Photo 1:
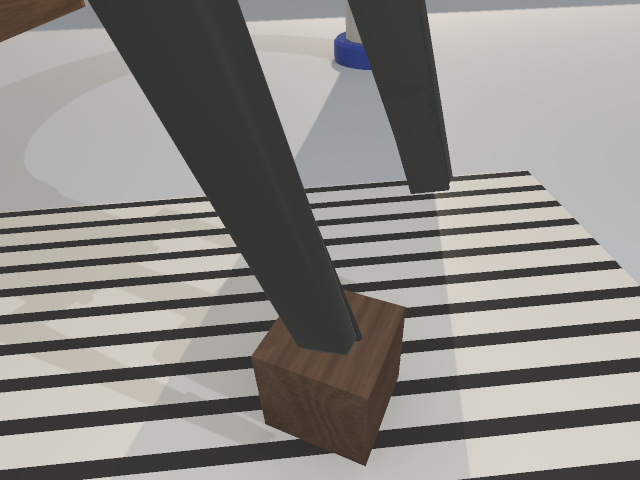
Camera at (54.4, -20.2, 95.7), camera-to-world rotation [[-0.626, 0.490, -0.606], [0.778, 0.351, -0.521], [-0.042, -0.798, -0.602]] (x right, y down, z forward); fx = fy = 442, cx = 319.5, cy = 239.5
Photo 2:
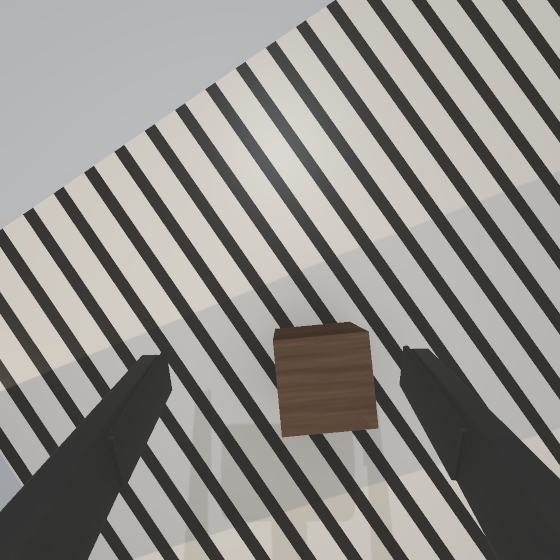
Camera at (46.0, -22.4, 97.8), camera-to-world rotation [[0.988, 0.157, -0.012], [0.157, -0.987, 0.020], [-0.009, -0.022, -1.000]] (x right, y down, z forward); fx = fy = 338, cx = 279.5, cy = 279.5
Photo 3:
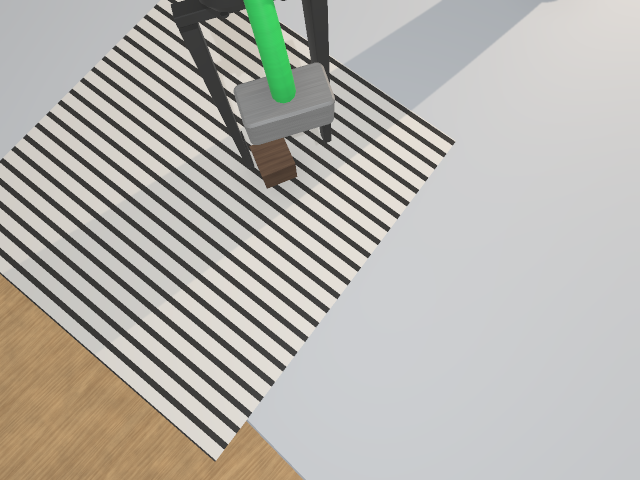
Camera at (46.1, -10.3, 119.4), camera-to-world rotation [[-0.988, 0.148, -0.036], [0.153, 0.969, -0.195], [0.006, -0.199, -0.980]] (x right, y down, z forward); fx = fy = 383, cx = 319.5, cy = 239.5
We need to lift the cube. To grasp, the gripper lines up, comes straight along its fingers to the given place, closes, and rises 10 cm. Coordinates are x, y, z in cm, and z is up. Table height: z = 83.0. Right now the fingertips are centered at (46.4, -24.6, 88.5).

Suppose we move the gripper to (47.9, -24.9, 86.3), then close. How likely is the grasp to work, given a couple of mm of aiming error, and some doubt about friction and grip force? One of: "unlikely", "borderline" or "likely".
borderline
